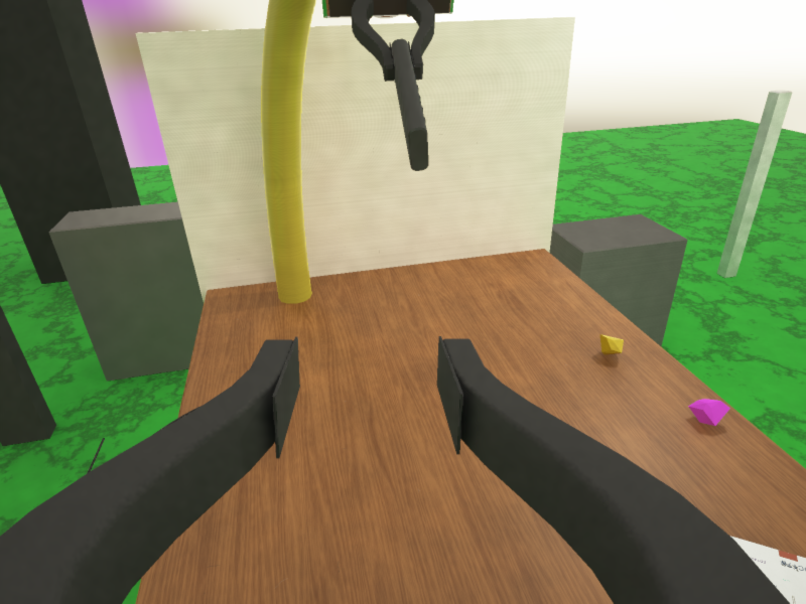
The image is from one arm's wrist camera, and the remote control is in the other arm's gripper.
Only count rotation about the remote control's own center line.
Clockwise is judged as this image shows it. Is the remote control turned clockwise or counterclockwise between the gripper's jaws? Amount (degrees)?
Counterclockwise, 5.3 deg
